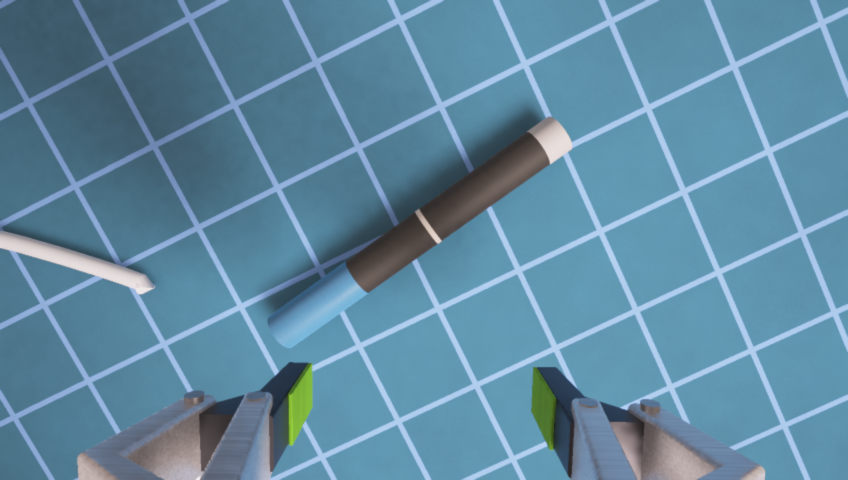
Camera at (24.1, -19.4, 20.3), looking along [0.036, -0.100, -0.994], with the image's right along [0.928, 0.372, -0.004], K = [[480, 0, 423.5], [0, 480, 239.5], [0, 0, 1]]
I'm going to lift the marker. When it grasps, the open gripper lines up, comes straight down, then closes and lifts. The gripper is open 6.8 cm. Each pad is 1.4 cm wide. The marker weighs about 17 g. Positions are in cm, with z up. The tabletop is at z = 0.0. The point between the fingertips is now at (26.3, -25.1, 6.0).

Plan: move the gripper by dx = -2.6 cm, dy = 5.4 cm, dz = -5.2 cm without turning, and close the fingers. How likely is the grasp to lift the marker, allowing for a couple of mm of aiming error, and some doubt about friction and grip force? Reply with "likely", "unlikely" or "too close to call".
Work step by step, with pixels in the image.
Open fingertips: (329, 190) and (497, 193)
Their height above the table: 0.8 cm
Way in: a finger hits the marker at (502, 175).
Answer: unlikely

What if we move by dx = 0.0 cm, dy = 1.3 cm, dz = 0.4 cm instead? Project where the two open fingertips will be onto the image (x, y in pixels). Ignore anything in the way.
(324, 352) and (551, 356)

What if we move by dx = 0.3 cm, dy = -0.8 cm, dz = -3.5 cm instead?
(333, 371) and (511, 374)

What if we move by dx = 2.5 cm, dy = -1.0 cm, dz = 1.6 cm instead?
(369, 471) and (610, 475)
